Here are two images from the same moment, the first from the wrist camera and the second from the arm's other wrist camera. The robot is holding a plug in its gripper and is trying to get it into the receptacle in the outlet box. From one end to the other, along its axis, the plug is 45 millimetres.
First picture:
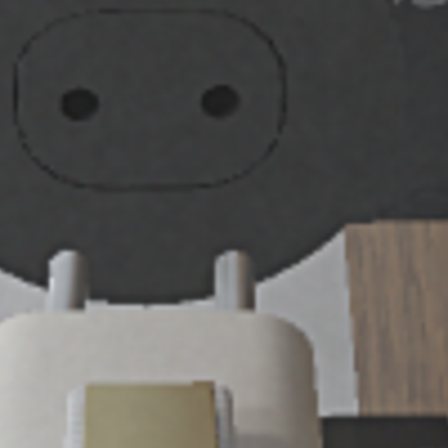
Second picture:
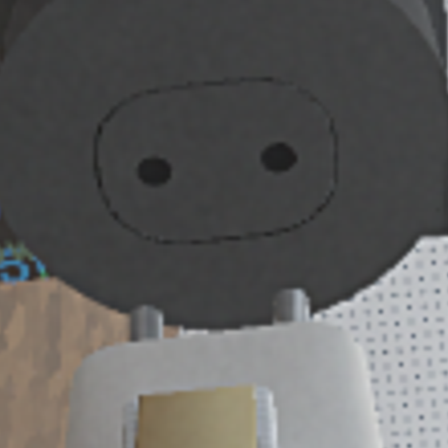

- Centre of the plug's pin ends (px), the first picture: (152, 261)
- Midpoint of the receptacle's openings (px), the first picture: (150, 103)
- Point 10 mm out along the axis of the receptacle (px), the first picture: (150, 147)
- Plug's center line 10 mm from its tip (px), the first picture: (150, 325)
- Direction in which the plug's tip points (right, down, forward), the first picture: [0.03, -0.63, 0.77]
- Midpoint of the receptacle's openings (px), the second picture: (216, 165)
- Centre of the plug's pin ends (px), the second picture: (217, 308)
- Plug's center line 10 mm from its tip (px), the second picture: (220, 358)
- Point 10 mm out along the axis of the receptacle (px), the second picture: (216, 205)
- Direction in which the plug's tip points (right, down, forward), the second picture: [-0.02, -0.52, 0.85]
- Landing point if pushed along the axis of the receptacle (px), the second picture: (215, 163)
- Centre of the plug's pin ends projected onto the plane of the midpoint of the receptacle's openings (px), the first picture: (150, 105)
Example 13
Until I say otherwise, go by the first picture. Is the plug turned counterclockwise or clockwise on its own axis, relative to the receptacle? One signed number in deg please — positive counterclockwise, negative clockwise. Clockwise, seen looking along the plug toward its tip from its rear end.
0
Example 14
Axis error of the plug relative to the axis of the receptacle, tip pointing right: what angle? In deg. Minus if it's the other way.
2
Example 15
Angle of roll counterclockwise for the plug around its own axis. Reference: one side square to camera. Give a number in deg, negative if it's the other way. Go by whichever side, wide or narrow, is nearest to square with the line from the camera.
2
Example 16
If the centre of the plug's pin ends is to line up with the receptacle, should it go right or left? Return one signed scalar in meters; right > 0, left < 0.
0.0000
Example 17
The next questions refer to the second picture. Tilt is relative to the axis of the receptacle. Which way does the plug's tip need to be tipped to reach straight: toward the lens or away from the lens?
Toward the lens, by 4°.
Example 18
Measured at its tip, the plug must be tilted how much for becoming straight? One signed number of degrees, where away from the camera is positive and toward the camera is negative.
-4°
